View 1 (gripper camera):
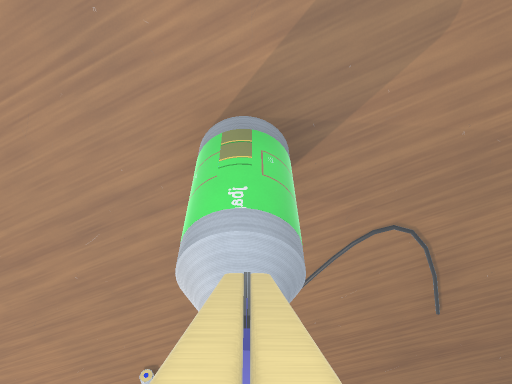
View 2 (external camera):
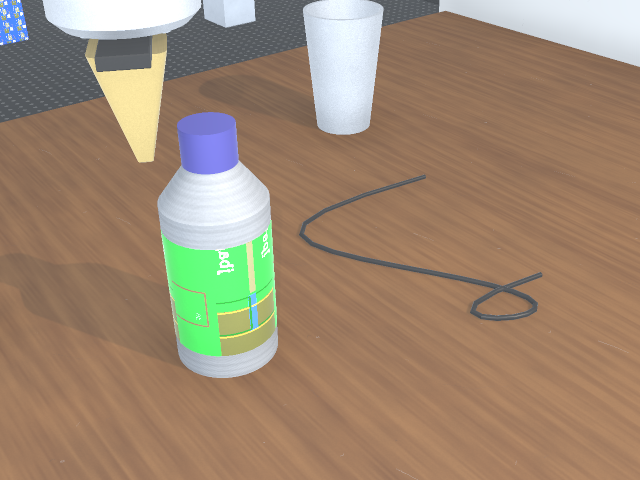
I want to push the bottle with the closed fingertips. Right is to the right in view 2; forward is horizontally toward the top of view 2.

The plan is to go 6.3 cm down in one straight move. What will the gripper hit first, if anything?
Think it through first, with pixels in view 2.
Path of the gripper's tip: (146, 156) to (161, 264)
Height above the table: 11.9 cm to 5.6 cm
After 2.4 cm, a finger hits the bottle at (159, 199).
Answer: The bottle
